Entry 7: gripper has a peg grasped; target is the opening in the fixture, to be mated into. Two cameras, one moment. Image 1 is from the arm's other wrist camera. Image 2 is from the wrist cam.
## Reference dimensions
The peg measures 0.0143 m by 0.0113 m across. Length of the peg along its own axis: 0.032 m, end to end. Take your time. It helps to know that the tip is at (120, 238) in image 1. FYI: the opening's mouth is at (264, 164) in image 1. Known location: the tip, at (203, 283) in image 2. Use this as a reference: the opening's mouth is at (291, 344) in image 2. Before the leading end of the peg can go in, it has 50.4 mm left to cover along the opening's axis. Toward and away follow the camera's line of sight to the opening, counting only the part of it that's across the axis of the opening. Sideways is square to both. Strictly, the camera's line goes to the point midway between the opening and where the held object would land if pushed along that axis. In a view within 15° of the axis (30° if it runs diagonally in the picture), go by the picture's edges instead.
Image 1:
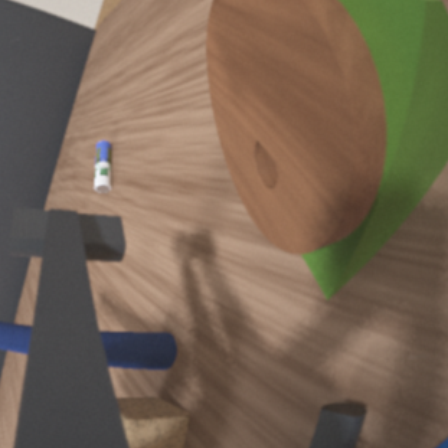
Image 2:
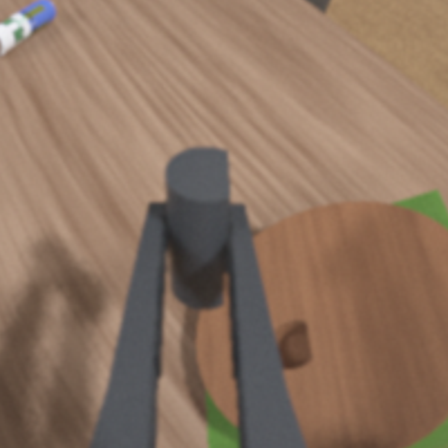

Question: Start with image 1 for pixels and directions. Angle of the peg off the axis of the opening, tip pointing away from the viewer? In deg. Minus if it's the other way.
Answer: 15
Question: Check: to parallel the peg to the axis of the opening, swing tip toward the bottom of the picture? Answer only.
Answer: no
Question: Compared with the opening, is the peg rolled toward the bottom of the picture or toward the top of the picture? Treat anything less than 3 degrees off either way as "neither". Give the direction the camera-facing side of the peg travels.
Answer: neither
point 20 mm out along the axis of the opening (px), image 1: (208, 179)
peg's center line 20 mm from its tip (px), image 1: (54, 234)
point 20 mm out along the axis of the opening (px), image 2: (274, 312)
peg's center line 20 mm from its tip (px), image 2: (204, 220)
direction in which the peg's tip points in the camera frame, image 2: [-0.07, 0.84, 0.54]
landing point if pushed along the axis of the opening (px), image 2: (266, 373)
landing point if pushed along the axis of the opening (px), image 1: (273, 198)
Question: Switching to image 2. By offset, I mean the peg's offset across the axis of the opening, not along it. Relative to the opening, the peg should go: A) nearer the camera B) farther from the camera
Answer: B
